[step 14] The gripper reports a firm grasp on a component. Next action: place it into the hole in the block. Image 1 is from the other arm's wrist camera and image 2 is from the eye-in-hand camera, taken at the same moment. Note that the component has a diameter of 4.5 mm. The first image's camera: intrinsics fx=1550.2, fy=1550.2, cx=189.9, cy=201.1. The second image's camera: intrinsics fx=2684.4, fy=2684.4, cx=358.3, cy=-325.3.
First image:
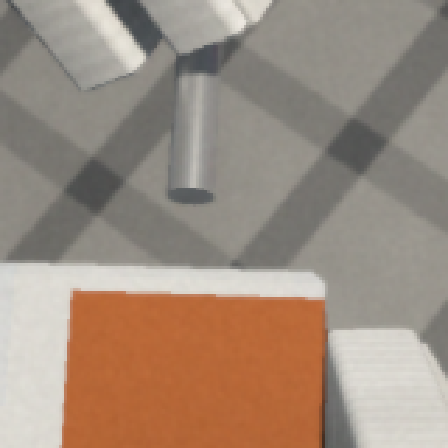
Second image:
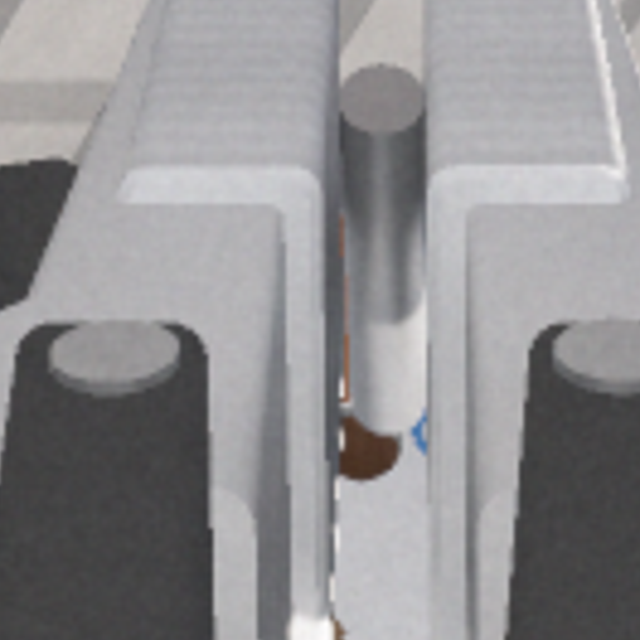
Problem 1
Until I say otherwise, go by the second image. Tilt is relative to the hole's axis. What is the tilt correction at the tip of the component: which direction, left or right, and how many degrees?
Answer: Left, 6°
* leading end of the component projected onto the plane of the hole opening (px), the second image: [375, 470]
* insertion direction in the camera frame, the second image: [-0.07, 0.64, 0.77]
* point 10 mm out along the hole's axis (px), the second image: [372, 370]
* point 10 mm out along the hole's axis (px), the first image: [196, 202]
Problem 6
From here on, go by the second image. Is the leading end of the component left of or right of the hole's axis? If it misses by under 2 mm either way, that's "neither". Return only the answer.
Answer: neither
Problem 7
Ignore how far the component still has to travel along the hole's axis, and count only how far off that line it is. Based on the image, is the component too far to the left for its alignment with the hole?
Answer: No
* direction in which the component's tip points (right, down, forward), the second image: [0.02, 0.72, 0.69]
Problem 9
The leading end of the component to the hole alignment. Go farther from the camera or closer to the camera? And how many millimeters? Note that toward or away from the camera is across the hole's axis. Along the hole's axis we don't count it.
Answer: 2 mm farther
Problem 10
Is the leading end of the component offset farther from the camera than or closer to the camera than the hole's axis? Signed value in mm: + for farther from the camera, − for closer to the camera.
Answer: -2
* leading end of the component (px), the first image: [190, 196]
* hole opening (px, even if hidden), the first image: [191, 306]
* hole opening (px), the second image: [360, 440]
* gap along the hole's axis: 10 mm
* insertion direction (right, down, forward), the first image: [-0.05, 0.97, -0.23]
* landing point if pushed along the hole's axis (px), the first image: [185, 302]
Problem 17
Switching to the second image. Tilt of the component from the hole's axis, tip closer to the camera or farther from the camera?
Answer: closer
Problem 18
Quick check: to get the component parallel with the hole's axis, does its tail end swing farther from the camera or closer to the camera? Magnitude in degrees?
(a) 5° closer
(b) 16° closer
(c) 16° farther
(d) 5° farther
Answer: a
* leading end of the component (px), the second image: [388, 400]
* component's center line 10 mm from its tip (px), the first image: [196, 99]
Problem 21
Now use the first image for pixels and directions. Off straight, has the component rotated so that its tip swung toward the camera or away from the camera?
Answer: Toward the camera
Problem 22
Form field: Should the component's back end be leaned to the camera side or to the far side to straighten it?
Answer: The back end should be leaned 8° to the camera side.
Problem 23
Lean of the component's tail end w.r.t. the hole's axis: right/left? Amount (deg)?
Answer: 1° right
